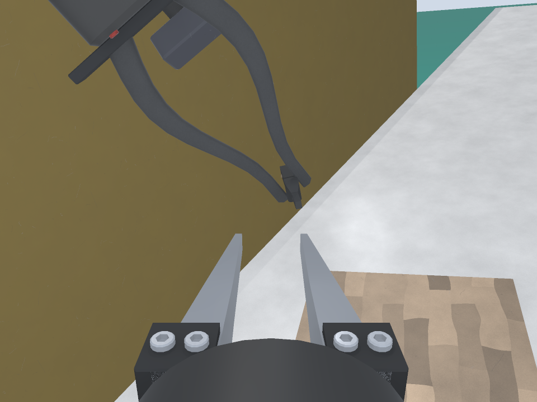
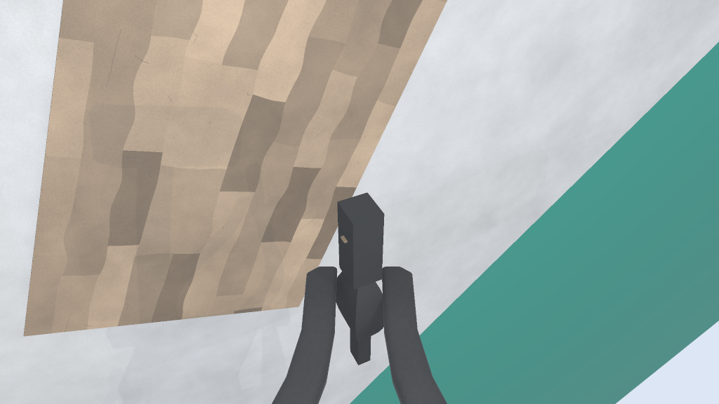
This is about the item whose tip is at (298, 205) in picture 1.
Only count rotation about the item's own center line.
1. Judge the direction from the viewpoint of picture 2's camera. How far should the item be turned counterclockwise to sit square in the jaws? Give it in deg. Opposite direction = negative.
-26
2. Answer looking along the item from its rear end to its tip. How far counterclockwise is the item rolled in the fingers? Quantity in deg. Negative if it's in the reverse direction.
26
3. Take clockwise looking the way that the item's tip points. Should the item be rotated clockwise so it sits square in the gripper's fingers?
Yes
